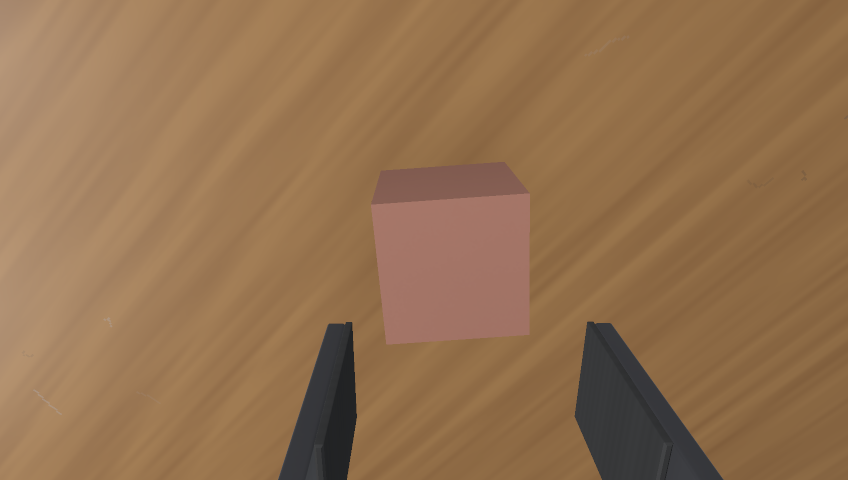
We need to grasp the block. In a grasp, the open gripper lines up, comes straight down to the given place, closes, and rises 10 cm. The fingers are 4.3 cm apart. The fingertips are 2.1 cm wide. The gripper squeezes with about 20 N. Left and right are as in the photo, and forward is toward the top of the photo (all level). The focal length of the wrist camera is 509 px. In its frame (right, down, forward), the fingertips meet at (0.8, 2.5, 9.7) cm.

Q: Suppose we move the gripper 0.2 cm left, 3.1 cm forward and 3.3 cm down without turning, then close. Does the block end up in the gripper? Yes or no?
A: Yes

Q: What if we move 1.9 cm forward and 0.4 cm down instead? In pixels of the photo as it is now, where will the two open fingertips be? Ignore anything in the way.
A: (352, 270) and (584, 270)

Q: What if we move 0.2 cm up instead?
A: (354, 378) and (585, 378)

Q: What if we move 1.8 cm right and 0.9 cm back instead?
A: (450, 411) and (667, 410)

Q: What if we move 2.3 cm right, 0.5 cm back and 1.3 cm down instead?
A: (467, 355) and (662, 355)

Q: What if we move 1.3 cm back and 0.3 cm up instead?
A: (356, 437) and (577, 436)
